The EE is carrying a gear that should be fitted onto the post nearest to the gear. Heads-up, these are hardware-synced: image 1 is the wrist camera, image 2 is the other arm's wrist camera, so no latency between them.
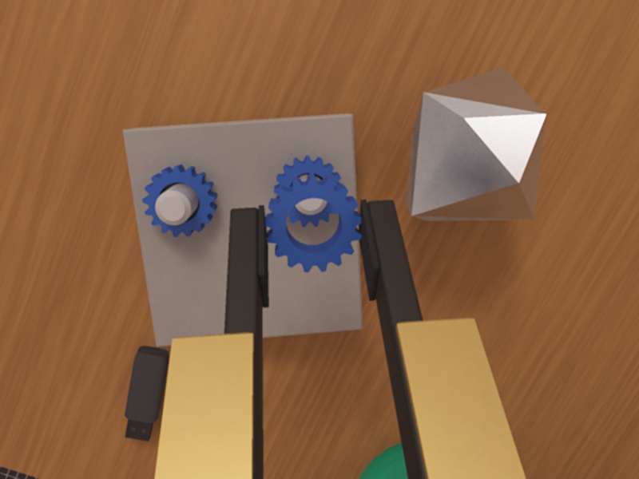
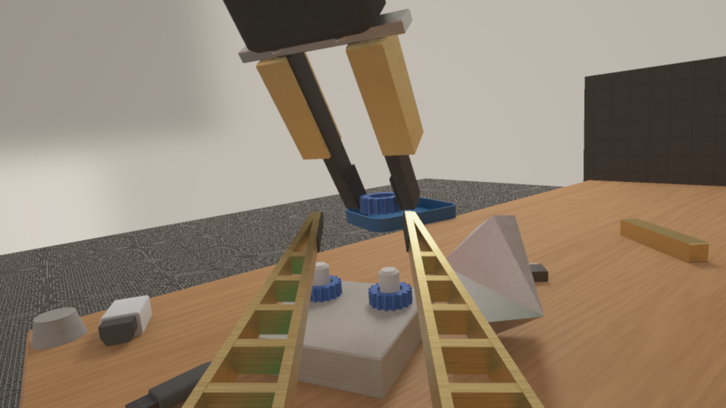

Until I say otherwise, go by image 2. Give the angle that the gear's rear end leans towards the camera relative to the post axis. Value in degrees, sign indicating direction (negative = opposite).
-0.2

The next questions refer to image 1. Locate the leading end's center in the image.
[312, 219]

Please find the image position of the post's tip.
[310, 198]

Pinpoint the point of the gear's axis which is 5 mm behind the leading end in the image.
[313, 222]

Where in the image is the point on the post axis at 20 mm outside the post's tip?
[313, 208]

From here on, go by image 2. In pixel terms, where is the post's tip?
[388, 269]

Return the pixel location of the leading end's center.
[382, 210]

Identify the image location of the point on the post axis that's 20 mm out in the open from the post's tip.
[386, 239]

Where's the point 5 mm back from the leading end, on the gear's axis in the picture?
[382, 202]

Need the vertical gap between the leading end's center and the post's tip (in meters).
0.0386 m

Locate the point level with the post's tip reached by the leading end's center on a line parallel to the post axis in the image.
[387, 268]

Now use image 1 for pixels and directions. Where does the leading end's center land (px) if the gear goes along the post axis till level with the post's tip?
[307, 197]
